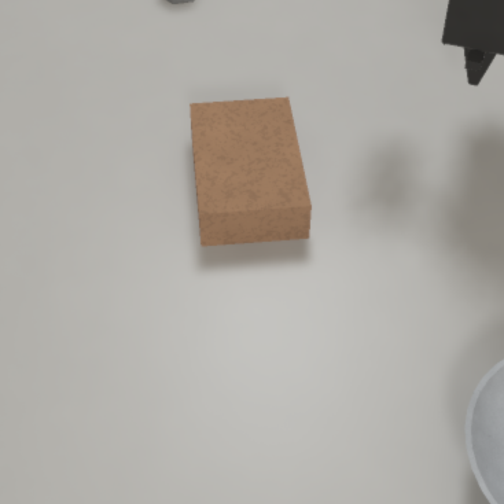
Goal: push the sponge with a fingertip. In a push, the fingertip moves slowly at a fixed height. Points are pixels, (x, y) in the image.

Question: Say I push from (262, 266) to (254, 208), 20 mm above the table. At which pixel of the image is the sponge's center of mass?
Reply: (247, 168)

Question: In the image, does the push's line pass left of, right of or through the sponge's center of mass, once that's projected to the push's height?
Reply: Through it

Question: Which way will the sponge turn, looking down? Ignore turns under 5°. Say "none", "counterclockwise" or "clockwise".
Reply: none
